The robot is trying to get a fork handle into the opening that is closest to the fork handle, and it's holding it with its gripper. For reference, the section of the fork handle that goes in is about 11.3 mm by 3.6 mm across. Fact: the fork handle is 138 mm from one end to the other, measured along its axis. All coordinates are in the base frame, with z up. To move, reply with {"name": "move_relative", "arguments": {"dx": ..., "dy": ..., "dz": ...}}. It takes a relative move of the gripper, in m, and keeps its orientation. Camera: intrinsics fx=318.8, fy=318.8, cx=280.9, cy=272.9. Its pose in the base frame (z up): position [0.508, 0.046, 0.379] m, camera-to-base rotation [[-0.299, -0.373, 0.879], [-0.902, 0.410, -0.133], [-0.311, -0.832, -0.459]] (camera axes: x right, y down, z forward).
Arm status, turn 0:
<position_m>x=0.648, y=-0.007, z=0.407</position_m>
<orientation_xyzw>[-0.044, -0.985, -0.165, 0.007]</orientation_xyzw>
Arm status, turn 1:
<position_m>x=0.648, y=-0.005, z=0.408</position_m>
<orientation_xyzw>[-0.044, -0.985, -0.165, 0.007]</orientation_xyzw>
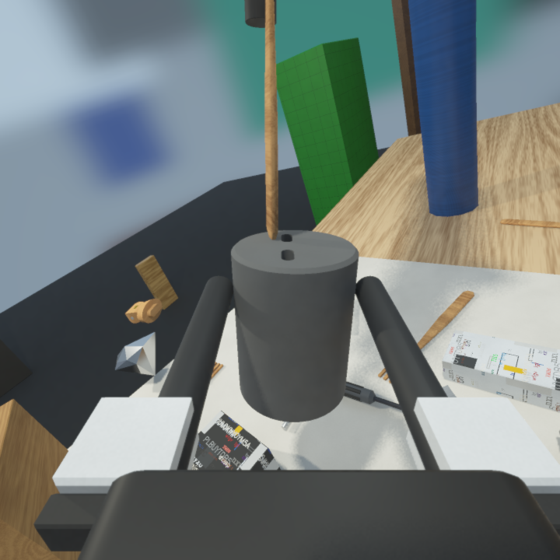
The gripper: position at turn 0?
x=0.648, y=-0.007, z=0.407

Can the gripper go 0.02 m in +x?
{"name": "move_relative", "arguments": {"dx": 0.020, "dy": 0.000, "dz": 0.000}}
